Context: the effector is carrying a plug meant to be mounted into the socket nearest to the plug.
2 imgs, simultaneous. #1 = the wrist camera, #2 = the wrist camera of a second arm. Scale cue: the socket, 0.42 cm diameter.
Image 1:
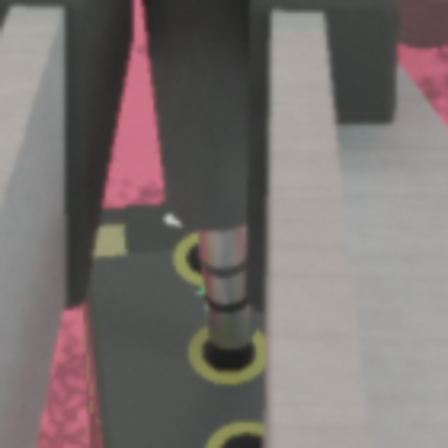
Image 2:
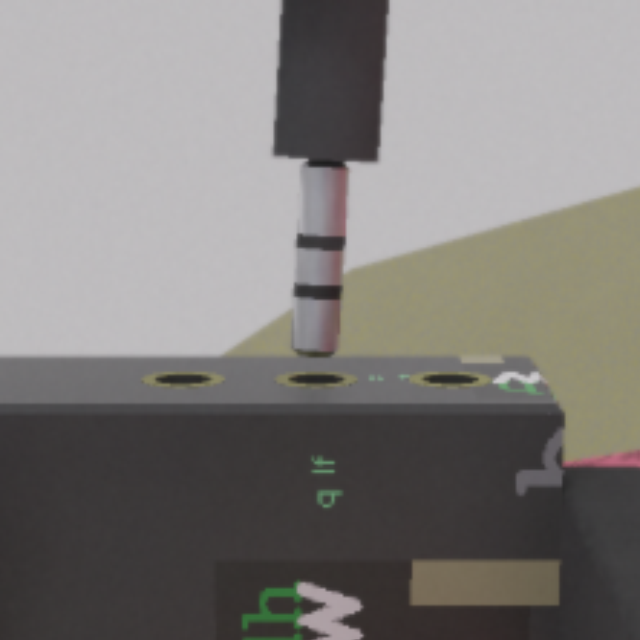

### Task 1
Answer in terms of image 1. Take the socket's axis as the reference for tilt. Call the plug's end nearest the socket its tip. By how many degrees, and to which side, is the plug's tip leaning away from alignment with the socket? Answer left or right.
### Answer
5 degrees, right
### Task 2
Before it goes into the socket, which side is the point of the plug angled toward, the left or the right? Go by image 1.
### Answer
It's angled toward the right.
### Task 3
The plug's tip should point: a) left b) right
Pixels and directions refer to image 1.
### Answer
a
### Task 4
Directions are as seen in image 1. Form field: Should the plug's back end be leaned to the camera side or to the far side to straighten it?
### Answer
The back end should be leaned 3° to the camera side.
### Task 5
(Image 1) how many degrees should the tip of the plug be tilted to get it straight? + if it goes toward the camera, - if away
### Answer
-3°
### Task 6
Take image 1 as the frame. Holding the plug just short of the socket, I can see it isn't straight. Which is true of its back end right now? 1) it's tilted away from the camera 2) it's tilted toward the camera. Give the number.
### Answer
1
